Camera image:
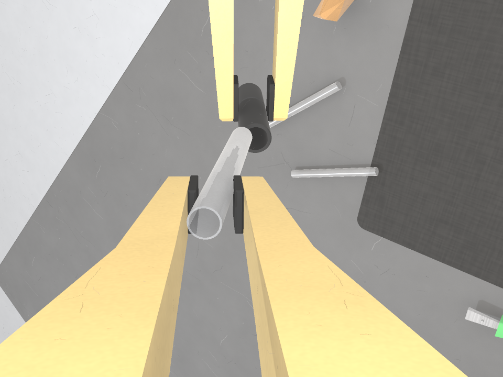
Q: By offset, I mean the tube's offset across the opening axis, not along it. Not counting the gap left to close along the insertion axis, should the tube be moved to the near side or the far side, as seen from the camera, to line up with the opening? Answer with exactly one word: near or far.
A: far
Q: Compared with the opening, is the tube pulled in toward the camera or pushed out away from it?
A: Pulled in
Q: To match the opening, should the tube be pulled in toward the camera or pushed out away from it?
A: Pushed out
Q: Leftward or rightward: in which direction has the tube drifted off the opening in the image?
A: Leftward
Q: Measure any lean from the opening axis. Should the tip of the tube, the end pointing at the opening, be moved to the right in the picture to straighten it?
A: No
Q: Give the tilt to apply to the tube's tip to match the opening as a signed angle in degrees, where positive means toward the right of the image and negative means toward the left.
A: -6.2°
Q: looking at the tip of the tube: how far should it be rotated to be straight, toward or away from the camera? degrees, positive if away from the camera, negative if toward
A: -12.0°
